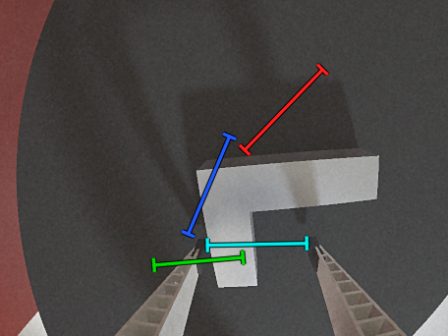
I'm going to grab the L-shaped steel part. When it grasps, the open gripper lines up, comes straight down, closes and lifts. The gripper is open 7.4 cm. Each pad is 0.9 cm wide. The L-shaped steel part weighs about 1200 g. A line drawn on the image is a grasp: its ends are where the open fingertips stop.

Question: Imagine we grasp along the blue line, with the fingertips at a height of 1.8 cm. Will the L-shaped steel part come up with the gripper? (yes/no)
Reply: no
